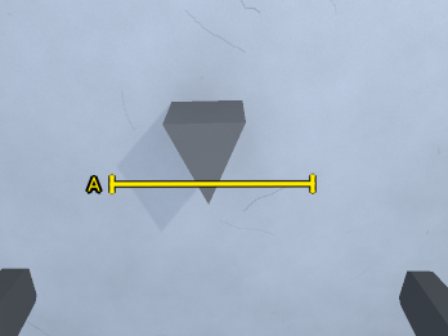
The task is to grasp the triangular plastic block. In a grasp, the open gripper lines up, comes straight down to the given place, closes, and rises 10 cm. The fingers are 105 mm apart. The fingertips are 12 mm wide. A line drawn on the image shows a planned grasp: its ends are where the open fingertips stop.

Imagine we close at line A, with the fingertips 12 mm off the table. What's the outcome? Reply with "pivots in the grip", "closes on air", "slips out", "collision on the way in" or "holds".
holds
